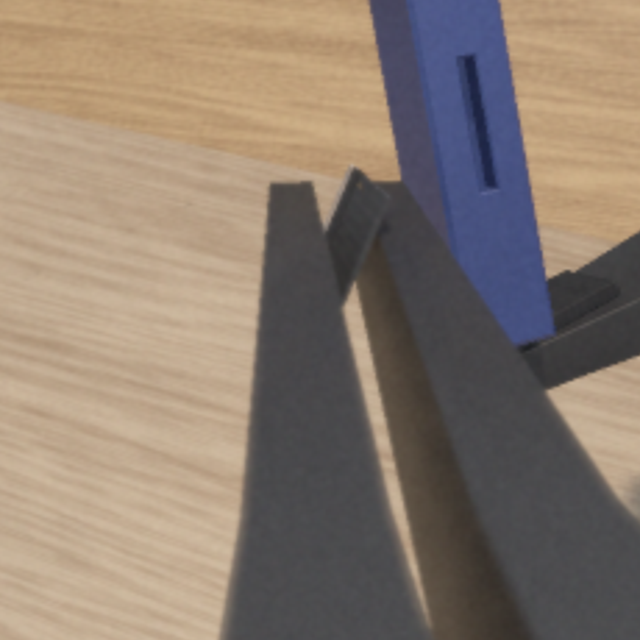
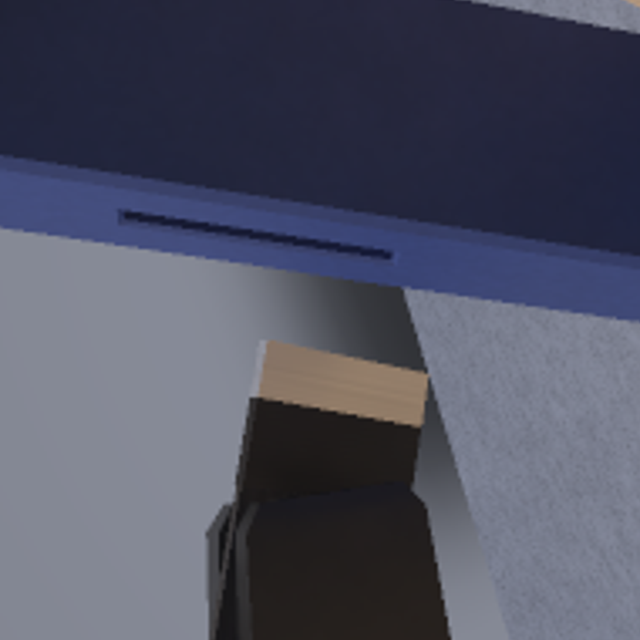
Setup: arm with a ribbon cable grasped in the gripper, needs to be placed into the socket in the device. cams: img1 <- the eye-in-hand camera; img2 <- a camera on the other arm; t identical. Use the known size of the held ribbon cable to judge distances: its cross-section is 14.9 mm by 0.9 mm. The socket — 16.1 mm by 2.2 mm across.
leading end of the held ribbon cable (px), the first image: (327, 224)
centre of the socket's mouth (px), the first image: (478, 124)
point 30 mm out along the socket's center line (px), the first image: (591, 134)
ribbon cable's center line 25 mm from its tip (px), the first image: (351, 263)
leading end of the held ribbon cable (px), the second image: (348, 357)
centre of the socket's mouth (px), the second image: (260, 238)
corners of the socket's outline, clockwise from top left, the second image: (122, 211), (395, 253), (390, 264), (123, 223)
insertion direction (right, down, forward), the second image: [0.05, -0.91, 0.42]
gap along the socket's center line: 0.8 mm
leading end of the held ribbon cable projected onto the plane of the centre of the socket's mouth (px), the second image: (349, 346)
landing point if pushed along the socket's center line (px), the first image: (325, 223)

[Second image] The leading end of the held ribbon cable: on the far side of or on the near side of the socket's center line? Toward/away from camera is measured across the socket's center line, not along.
far side

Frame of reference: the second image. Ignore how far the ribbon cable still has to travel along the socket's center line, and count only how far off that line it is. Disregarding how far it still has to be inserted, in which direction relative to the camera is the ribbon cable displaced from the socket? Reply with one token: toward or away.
away

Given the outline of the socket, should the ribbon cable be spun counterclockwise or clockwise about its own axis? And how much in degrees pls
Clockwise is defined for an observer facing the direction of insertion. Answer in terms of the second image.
counterclockwise, 34 deg

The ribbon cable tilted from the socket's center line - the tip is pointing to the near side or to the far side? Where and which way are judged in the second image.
near side

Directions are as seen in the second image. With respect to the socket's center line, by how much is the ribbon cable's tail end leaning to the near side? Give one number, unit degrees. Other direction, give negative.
-9

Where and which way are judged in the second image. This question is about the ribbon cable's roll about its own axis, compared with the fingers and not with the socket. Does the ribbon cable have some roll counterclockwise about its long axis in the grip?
no
